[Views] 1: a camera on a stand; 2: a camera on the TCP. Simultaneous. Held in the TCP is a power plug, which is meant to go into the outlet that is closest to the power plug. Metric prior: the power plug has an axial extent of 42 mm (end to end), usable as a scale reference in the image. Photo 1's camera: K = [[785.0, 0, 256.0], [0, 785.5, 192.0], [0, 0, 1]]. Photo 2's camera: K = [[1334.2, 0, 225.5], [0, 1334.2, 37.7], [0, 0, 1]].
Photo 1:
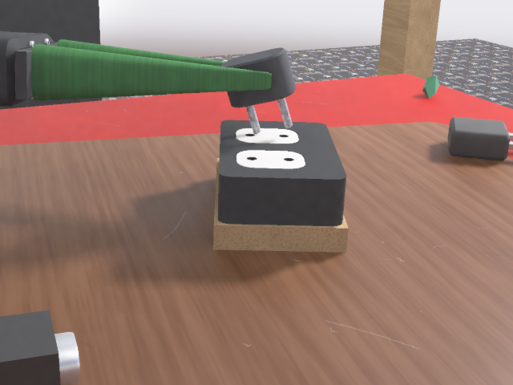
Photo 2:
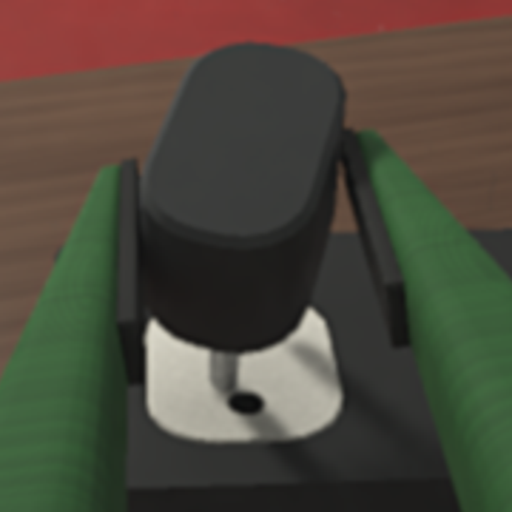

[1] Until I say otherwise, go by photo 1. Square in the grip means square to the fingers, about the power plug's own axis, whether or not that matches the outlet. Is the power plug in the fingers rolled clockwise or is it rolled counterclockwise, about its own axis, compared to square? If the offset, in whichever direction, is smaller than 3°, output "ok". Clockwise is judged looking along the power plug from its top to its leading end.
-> Clockwise
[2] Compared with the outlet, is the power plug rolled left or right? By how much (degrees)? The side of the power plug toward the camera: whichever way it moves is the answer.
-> 19° left
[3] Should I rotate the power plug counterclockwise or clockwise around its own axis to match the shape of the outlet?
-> Counterclockwise
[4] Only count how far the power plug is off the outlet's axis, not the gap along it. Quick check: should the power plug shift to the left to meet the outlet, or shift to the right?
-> It should shift to the left.
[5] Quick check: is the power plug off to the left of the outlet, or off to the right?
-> It's off to the right.
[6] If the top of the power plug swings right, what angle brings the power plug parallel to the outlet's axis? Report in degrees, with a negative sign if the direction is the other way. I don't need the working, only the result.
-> 18
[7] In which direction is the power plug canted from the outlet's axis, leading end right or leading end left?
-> Right
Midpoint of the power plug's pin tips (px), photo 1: [273, 129]
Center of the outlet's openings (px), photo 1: [266, 135]
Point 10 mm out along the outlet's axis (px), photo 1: [267, 118]
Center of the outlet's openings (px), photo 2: [241, 362]
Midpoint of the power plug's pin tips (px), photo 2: [241, 329]
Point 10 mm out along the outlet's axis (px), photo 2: [242, 305]
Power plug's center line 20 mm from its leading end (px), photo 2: [243, 243]
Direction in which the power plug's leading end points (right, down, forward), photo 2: [-0.01, 0.75, 0.66]
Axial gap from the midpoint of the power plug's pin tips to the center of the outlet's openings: 3 mm
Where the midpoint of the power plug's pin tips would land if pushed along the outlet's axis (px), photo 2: [240, 348]
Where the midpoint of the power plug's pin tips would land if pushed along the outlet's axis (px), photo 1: [272, 135]
